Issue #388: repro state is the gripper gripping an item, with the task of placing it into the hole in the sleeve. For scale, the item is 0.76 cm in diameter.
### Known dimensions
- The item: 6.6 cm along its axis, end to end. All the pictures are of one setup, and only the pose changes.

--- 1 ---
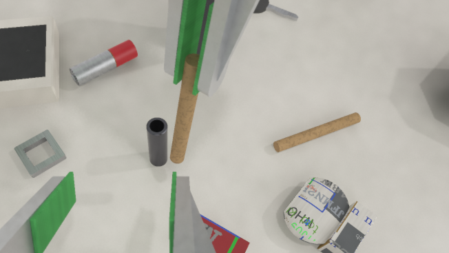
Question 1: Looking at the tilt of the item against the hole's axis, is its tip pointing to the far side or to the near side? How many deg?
8° to the near side
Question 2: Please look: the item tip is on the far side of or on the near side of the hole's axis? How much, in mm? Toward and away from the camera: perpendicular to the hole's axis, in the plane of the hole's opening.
20.6 mm to the near side
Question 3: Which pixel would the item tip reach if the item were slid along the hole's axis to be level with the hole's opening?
(176, 158)
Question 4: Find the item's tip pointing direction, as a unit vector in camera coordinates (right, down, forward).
[-0.12, 0.60, 0.79]

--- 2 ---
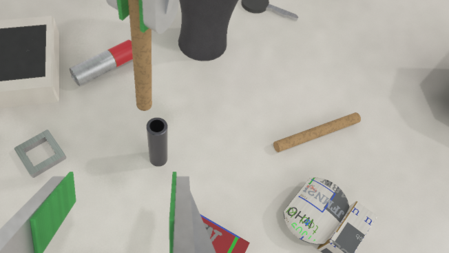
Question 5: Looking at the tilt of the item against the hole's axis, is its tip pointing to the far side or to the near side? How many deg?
1° to the far side
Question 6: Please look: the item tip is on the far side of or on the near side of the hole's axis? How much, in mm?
3.3 mm to the near side
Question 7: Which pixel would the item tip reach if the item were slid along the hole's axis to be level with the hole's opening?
(146, 131)
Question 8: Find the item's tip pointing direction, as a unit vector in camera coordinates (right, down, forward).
[-0.07, 0.47, 0.88]

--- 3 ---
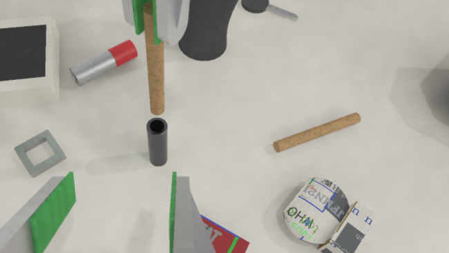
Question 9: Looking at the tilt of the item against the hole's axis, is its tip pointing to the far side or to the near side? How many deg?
0°
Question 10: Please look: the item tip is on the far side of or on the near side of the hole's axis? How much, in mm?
3.1 mm to the far side
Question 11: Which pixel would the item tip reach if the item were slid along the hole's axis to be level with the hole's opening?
(157, 121)
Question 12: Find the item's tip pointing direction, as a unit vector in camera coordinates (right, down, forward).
[-0.04, 0.49, 0.87]

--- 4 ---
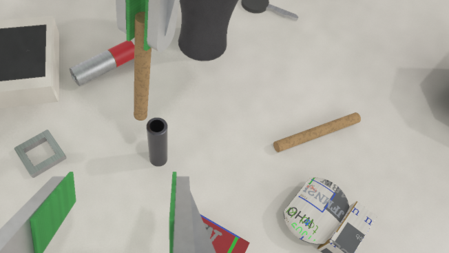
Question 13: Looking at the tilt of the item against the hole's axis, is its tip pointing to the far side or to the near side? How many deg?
4° to the near side
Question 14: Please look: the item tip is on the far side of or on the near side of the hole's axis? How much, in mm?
7.6 mm to the far side
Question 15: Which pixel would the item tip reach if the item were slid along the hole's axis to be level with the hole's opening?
(140, 115)
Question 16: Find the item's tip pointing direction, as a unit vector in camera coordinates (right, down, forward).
[-0.12, 0.54, 0.83]

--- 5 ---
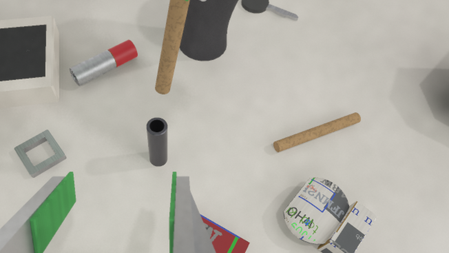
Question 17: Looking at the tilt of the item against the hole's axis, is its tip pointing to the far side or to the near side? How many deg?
7° to the near side
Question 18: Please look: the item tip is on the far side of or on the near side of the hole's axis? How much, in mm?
4.7 mm to the far side
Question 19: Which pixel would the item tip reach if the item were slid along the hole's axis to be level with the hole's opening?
(163, 118)
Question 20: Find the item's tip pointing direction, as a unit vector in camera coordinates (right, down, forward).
[-0.18, 0.59, 0.79]

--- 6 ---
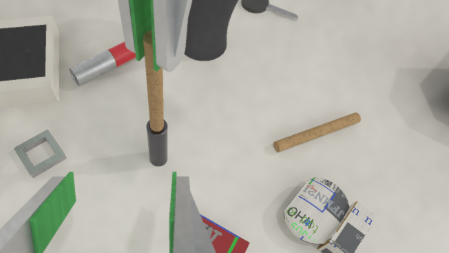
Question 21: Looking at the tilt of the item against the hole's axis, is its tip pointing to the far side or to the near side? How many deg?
0°
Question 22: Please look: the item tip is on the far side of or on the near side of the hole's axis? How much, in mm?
0.0 mm
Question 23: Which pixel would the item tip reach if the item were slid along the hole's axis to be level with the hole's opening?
(156, 125)
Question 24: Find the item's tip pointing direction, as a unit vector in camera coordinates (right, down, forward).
[-0.04, 0.49, 0.87]

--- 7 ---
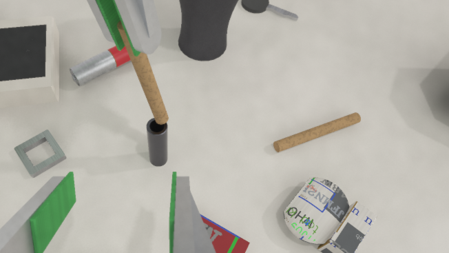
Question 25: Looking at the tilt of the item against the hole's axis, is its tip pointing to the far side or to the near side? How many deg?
4° to the near side
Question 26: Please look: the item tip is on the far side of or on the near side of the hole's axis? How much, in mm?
4.0 mm to the far side
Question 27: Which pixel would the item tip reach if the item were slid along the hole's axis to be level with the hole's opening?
(162, 119)
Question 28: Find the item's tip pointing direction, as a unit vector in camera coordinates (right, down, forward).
[0.17, 0.53, 0.83]

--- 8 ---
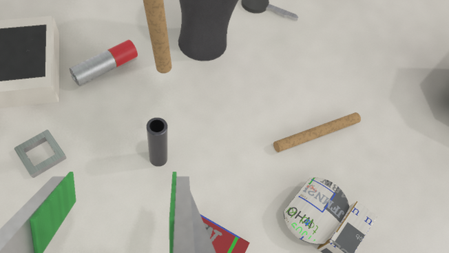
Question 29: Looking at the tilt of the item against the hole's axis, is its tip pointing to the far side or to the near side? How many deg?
4° to the far side
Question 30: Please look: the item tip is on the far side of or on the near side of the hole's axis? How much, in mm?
10.2 mm to the far side
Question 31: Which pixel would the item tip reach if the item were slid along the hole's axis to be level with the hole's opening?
(164, 110)
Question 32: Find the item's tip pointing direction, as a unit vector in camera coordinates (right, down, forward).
[0.05, 0.42, 0.91]
